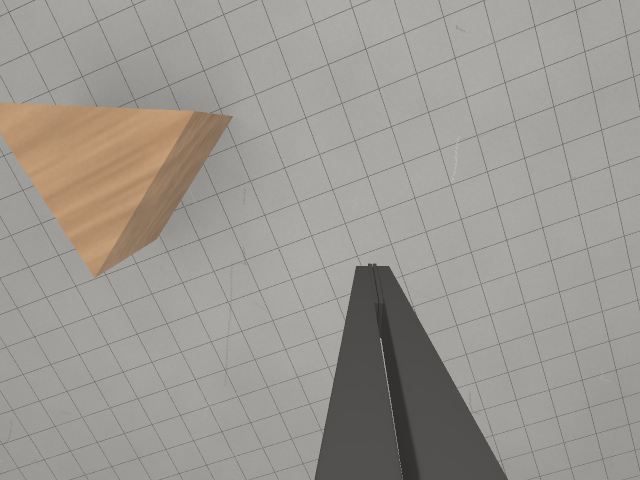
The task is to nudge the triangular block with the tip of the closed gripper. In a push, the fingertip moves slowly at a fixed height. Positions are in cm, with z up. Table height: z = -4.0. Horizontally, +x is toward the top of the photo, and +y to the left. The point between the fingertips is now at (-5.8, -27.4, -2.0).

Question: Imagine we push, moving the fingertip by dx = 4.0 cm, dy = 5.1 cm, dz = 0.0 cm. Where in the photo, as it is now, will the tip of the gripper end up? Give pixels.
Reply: (148, 111)

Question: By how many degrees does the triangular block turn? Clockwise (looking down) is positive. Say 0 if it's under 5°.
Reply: -39

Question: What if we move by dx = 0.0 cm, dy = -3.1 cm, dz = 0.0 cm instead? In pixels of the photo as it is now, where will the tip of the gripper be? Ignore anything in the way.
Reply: (499, 281)

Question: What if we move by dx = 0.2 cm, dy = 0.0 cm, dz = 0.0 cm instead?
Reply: (371, 270)
